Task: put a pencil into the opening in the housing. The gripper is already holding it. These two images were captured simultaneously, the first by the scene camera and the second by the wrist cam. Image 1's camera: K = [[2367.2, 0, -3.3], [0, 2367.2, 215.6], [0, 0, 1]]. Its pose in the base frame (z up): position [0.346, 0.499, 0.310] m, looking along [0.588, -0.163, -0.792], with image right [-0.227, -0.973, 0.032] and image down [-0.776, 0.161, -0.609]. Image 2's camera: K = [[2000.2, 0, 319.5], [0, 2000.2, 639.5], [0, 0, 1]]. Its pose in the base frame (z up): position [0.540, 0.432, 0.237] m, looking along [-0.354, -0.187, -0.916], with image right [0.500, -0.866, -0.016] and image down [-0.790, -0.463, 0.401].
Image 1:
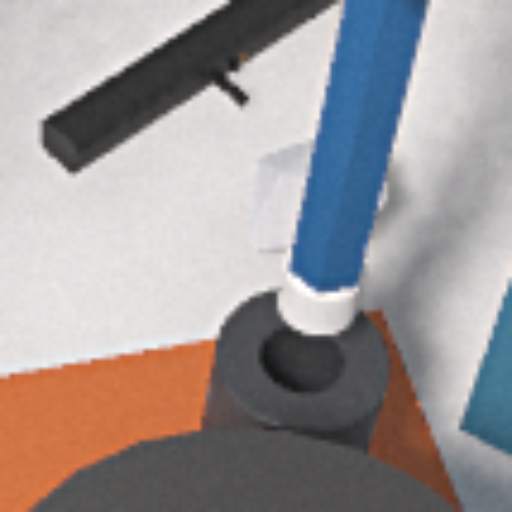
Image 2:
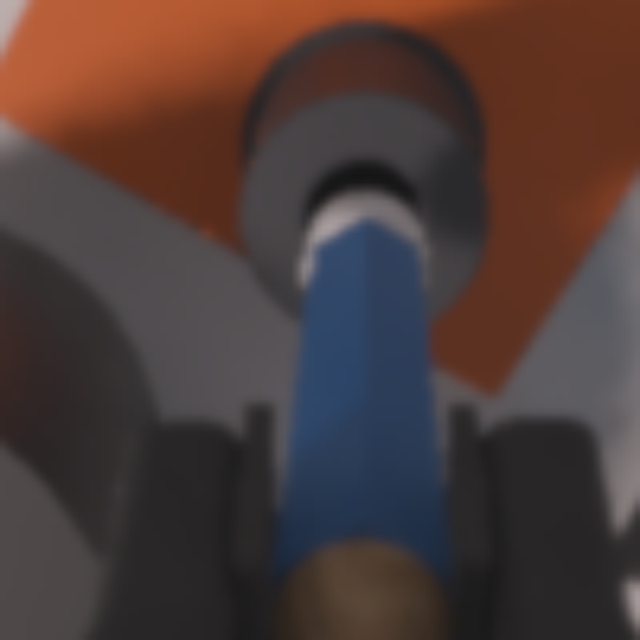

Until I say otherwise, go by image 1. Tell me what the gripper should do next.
It's lined up and straight, so guide it straight in.
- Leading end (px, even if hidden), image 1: (316,307)
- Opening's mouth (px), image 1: (302,356)
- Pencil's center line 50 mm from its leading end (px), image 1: (376,50)
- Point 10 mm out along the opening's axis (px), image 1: (313,313)
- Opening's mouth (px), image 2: (364,220)
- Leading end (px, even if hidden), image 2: (365,249)
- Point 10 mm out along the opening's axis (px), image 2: (365,243)
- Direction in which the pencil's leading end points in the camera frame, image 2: [0.02, -0.40, 0.92]
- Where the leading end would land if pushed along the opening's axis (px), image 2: (365,222)
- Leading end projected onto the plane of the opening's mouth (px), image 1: (304,357)

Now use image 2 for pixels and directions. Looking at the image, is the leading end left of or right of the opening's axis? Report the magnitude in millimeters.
0.0 mm

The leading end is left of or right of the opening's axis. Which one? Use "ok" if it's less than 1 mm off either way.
ok
